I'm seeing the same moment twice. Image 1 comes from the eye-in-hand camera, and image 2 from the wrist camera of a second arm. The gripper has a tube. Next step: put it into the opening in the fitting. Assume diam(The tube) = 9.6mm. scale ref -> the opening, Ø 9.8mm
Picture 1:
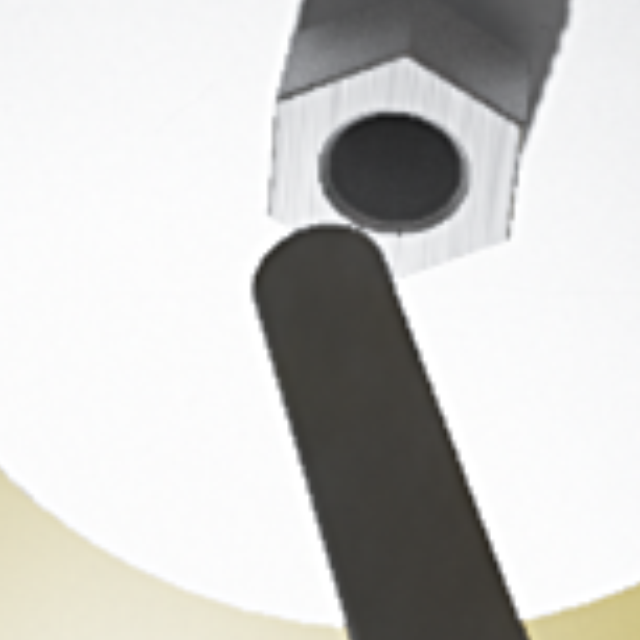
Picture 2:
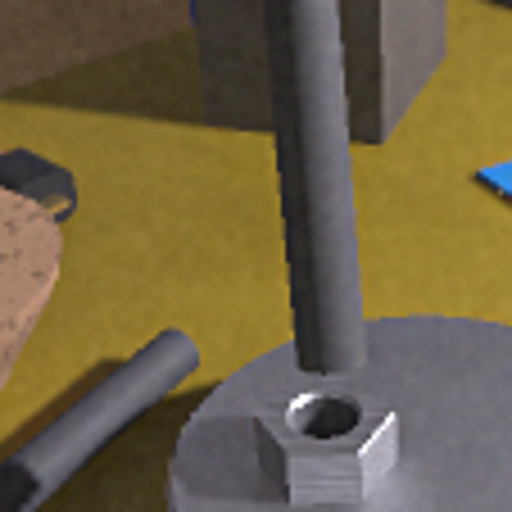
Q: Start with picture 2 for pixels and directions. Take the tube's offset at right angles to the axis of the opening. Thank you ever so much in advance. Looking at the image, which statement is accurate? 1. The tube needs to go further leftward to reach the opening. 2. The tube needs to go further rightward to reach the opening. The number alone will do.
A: 1
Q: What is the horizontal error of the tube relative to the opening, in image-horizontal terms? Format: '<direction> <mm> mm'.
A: right 1.4 mm
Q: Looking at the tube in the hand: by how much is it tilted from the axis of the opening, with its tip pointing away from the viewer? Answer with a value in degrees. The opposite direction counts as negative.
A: -17
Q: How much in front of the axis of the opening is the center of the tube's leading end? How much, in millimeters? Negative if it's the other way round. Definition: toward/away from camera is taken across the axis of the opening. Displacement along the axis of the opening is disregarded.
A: +3.9
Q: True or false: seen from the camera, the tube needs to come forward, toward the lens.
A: False
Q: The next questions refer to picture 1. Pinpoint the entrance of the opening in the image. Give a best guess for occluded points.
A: (394, 172)
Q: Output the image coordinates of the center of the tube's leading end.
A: (319, 281)
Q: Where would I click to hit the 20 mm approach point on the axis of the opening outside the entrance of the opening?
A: (366, 337)
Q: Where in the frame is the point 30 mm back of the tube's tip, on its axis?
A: (410, 555)
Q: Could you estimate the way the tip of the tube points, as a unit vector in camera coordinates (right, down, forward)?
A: [-0.36, -0.44, 0.82]
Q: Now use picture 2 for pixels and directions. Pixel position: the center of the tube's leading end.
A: (331, 362)
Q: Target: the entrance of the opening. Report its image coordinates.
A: (324, 414)
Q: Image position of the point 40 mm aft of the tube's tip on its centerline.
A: (305, 68)
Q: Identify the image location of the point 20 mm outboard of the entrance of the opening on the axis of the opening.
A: (318, 298)
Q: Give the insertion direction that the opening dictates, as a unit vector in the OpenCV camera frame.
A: [0.02, 0.77, 0.64]
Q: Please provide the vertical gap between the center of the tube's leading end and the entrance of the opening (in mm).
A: 12.0 mm
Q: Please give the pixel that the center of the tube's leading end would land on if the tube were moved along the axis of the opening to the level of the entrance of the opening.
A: (335, 430)
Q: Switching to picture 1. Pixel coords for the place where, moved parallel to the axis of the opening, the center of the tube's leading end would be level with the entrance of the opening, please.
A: (339, 185)
